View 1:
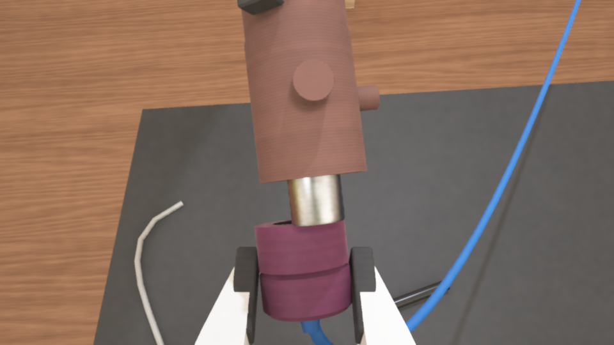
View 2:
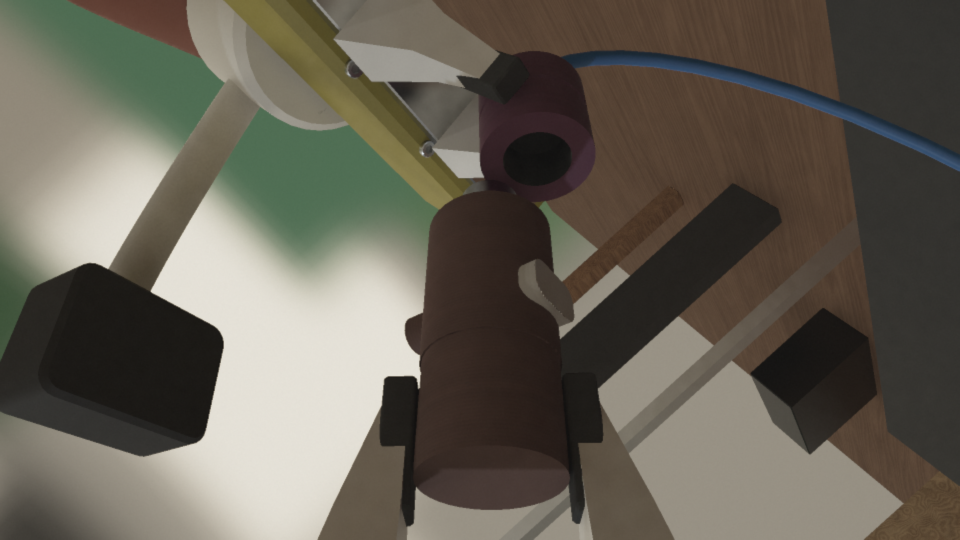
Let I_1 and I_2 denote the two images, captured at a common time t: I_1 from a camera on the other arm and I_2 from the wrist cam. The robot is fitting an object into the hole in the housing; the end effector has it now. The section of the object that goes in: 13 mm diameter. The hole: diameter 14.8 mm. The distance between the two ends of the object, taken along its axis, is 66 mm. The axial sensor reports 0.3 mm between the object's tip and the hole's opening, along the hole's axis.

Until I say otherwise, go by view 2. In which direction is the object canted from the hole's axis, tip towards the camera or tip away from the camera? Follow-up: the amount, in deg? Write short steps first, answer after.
Tip at (489, 200)
50 mm back along its center line: (490, 394)
If it were straight, that would be at (495, 394)
The difference has a component of 0.1 px away from the camera
At about 2.89 px/mm, that's 0.1 / 2.89 = 0.0 mm
Its back end leans asin(0.0 / 50) = 0° that way
Answer: 0°
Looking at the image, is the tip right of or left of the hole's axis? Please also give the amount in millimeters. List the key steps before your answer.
Tip at (489, 200), hole at (537, 160)
Gap along the axis ≈ 0.3 mm
Pushed straight in, it lands at (489, 199)
Its miss has a component of 50.5 px left
Scale that way ≈ 4.54 px/mm
Offset = 50.5 / 4.54 = 11.1 mm
Answer: 11.1 mm left
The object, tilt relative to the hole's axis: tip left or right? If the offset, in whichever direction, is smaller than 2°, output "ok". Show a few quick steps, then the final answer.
Tip at (489, 200)
50 mm back along its center line: (490, 394)
If it were straight, that would be at (495, 394)
The difference has a component of 5.3 px left
At about 5.63 px/mm, that's 5.3 / 5.63 = 0.9 mm
Its back end leans asin(0.9 / 50) = 1° that way, so its tip points right
Answer: ok
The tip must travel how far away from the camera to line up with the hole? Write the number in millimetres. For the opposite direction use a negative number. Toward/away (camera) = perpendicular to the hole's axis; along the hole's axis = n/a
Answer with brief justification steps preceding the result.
View 2: tip at (489, 200), hole at (537, 160)
View 1: tip at (318, 222), hole at (299, 221)
Let g be the gap along the axis, d the offset away from view 2's camera, and s the offset to the right in view 2
s ≈ -11.1 mm
In view 2 it looks 7.6 mm out along the axis: 0.65 g + 0.76 d + 0.05 s = 7.6
In view 1 it looks -0.8 mm out along the axis: 1.0 g - 0.03 d + 0.06 s = -0.8
Solving: g = 0.2 mm, d = 10.6 mm
Answer: -10.6
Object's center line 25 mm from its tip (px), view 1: (306, 120)
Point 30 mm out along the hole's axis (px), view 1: (287, 114)
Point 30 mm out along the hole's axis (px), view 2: (548, 265)
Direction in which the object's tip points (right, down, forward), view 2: [0.01, -0.76, 0.65]
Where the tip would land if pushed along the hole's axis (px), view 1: (318, 223)
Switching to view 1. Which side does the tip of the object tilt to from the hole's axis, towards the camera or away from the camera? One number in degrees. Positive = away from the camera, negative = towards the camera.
1
